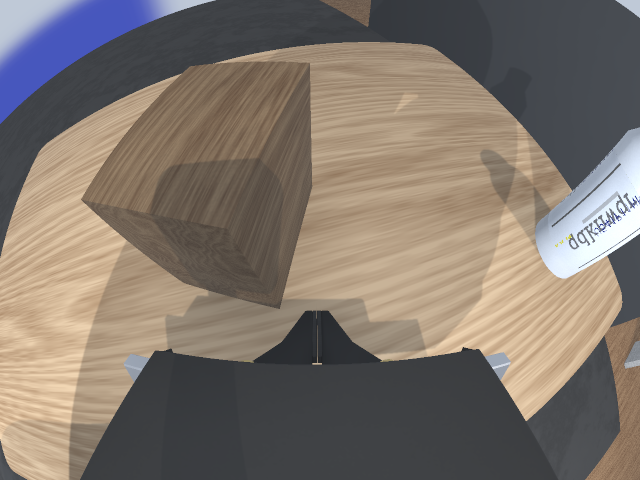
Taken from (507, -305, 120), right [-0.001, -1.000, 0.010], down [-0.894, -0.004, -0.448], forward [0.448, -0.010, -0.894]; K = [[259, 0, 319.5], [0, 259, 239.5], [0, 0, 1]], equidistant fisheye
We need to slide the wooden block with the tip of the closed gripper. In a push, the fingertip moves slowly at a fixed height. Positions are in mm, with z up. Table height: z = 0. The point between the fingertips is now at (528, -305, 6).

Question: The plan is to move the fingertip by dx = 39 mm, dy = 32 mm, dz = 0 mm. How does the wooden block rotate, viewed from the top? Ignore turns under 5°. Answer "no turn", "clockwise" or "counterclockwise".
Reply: clockwise
